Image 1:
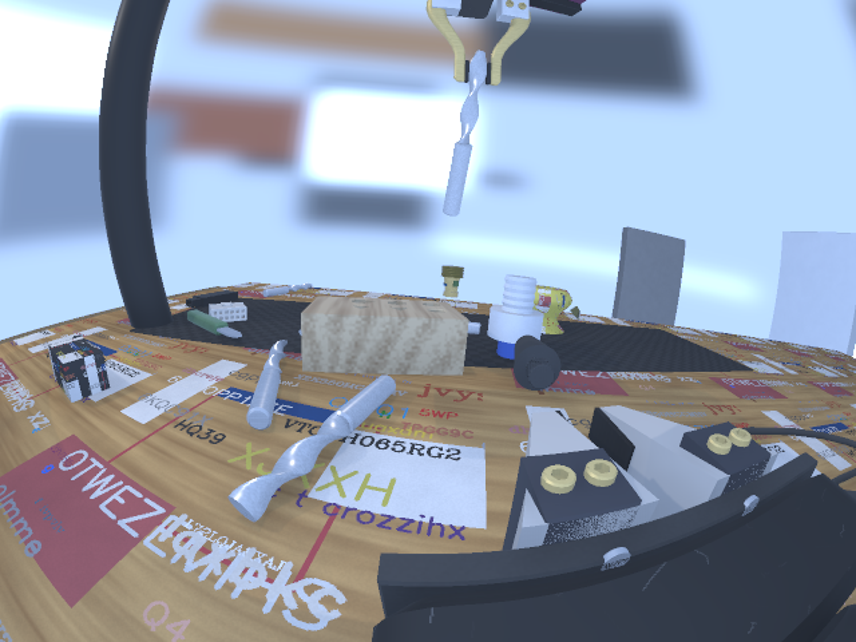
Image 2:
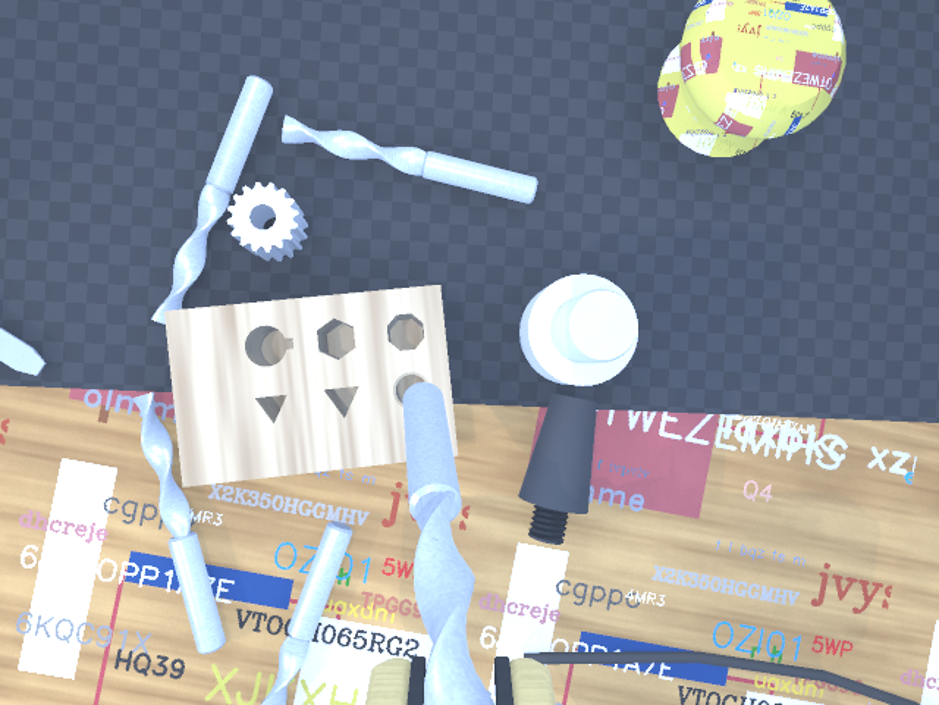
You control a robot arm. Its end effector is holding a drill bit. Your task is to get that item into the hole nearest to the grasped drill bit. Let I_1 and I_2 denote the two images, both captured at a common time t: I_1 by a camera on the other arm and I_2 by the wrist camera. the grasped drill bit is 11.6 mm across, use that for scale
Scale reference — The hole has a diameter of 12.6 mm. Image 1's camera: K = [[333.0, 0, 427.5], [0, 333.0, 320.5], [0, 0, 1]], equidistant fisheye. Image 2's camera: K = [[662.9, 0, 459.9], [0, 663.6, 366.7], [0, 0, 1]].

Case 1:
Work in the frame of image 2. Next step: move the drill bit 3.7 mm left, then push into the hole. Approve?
No. Tilt the drill bit's tail end 3° left and 26° up in the image, pivoting on its leading end. Then make that move, and slide it straight in.
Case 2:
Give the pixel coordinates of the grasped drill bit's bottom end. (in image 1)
[450, 213]
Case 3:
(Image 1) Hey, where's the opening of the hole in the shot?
[437, 310]
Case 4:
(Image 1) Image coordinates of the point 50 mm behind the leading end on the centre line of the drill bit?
[463, 143]
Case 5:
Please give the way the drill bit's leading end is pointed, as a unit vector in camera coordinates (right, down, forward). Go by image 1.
[-0.14, 0.77, 0.62]
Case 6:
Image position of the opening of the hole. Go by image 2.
[411, 390]
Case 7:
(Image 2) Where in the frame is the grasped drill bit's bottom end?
[423, 398]
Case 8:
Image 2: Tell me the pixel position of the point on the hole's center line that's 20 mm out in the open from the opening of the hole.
[411, 392]
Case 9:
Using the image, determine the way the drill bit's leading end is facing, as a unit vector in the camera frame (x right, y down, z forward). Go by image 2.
[-0.11, -0.43, 0.89]
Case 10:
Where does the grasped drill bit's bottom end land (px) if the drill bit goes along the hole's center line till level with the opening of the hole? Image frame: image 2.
[421, 390]
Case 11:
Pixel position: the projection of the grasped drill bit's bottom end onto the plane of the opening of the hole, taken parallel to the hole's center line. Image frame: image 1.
[442, 310]
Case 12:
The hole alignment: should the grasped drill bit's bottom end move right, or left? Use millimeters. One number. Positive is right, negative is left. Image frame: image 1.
-3.7
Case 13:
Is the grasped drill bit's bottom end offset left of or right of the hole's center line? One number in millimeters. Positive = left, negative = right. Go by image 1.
-3.7
